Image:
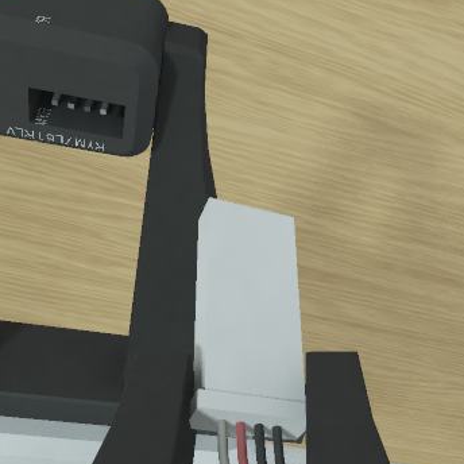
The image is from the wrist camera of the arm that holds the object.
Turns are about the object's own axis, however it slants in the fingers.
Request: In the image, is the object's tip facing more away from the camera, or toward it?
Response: away

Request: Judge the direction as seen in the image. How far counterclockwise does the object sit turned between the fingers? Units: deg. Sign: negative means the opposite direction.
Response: -23

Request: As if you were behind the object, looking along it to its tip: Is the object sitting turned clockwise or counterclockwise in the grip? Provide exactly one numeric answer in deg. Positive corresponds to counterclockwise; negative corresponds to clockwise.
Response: -23

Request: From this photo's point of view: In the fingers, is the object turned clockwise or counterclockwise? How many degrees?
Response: 23 degrees clockwise

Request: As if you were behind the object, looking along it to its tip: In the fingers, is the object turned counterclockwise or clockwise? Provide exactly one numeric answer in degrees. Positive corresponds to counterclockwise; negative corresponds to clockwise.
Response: -23
